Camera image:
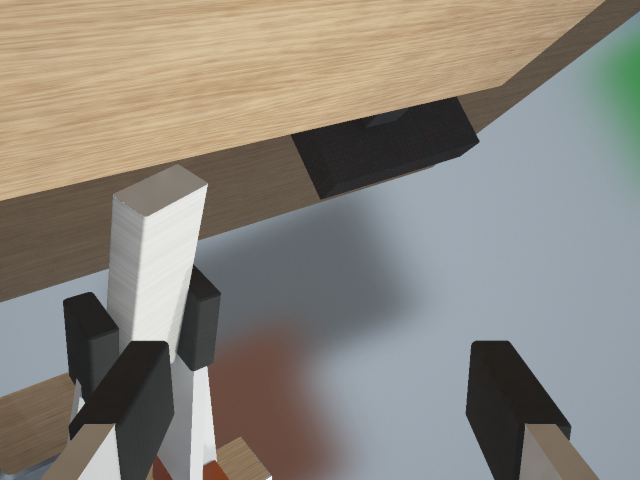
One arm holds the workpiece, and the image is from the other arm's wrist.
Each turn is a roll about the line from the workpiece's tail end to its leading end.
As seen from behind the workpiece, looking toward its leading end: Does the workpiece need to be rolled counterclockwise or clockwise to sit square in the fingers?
counterclockwise
